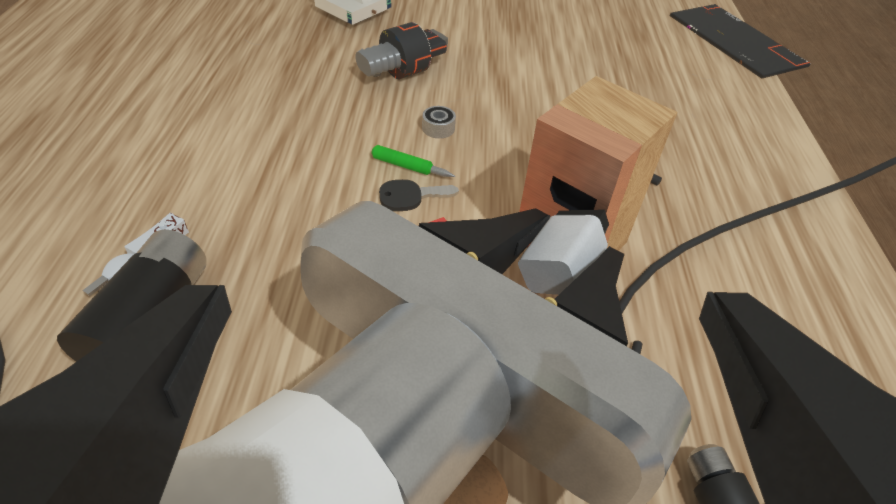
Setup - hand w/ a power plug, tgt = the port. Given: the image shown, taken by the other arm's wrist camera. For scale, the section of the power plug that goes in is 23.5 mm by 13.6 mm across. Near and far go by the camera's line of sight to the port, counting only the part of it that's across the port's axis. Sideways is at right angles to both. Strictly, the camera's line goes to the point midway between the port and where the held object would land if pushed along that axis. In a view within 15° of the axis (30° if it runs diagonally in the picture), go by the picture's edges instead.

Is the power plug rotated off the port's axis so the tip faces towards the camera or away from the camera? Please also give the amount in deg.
away, 2.7°
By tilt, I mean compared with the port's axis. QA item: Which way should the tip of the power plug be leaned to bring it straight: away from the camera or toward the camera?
The tip should be leaned 2.7° toward the camera.
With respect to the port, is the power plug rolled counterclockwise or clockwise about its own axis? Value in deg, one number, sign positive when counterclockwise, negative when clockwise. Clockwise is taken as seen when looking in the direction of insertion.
29.7
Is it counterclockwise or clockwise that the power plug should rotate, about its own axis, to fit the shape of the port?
clockwise
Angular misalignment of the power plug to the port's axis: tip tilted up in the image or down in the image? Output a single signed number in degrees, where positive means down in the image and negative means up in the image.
-8.0
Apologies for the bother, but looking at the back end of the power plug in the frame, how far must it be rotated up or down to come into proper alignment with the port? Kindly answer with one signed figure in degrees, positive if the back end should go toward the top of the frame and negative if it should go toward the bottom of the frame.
+8.0°
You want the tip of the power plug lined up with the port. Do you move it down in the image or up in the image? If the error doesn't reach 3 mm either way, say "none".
up
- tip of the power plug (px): (585, 221)
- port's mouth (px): (571, 198)
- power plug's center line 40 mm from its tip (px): (548, 275)
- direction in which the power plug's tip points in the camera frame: [0.53, -0.61, 0.59]
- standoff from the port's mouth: 1.6 mm
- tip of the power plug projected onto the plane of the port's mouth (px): (587, 219)
